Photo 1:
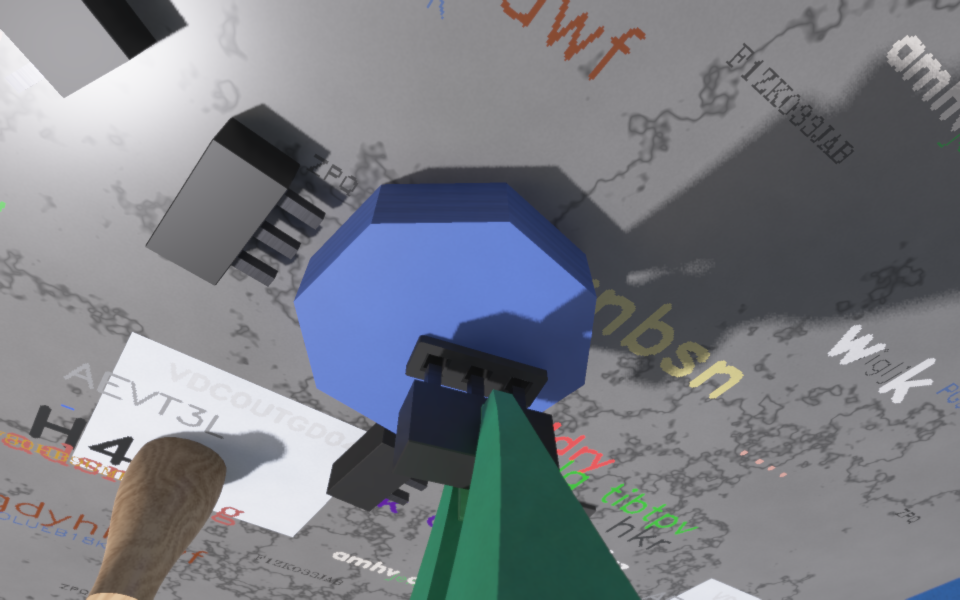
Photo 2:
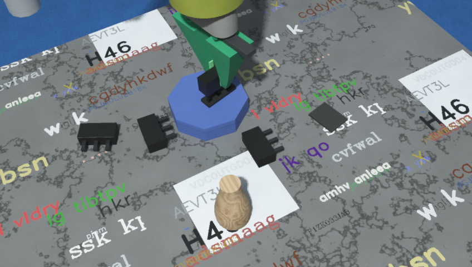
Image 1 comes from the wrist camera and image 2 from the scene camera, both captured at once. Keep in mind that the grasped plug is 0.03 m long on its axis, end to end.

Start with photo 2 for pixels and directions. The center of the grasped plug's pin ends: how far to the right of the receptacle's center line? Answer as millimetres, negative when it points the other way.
-0.6
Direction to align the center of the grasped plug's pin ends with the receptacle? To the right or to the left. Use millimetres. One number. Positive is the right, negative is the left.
0.6
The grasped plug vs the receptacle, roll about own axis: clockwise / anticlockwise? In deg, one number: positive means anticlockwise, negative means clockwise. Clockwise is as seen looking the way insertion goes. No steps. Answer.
0
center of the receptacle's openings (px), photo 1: [477, 376]
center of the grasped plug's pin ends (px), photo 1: [475, 380]
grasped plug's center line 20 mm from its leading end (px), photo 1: [476, 440]
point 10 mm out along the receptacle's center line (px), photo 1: [477, 404]
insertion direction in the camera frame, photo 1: [-0.01, -0.62, 0.78]
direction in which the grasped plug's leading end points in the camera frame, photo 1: [-0.02, -0.63, 0.78]
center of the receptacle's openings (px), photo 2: [218, 92]
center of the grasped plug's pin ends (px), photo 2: [217, 91]
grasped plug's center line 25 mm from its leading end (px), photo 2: [216, 74]
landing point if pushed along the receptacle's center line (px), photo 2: [218, 93]
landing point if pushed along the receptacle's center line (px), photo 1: [475, 375]
